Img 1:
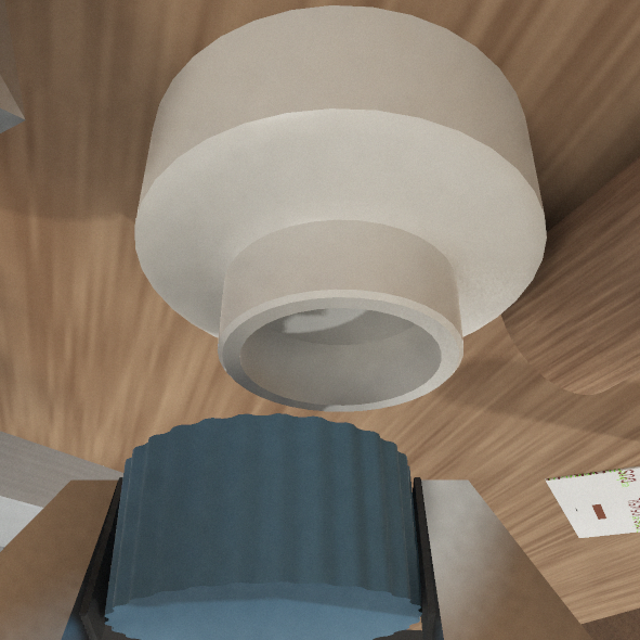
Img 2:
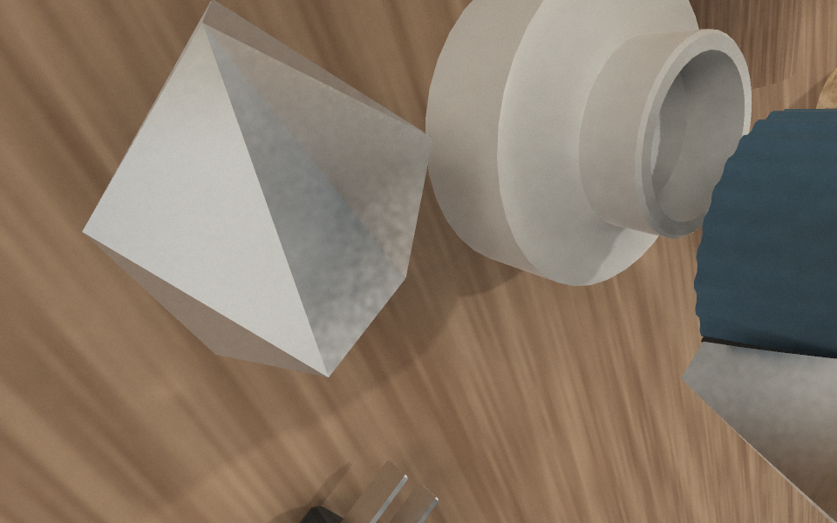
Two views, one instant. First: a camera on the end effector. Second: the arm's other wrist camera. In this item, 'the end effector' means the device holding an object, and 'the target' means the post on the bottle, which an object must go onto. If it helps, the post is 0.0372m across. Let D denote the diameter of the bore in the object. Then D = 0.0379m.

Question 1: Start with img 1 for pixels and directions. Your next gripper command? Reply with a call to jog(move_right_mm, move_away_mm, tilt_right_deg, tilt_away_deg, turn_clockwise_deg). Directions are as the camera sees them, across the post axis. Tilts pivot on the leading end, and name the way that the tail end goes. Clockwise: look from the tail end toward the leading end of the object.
jog(10.5, -11.9, -2, 2, 0)

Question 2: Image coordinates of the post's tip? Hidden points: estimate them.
[340, 362]

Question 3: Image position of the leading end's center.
[269, 476]

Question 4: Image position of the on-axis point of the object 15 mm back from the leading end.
[267, 576]

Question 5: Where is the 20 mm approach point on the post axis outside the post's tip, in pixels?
[341, 491]

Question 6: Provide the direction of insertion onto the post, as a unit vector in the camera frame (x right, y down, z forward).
[0.00, -0.85, 0.52]

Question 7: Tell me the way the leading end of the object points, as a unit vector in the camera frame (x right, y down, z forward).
[-0.03, -0.83, 0.55]

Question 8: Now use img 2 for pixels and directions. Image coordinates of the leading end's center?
[763, 240]

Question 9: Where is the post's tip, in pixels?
[700, 139]

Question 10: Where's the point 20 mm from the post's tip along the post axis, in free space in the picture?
[825, 150]

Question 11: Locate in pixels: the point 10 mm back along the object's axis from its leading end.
[830, 251]

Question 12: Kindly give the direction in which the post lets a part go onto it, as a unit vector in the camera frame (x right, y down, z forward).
[-0.59, -0.26, 0.77]

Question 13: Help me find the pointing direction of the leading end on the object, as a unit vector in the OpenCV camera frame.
[-0.59, -0.21, 0.78]

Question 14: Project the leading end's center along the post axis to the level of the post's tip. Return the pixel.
[687, 224]

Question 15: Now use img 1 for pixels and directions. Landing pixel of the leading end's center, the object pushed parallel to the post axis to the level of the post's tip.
[273, 395]
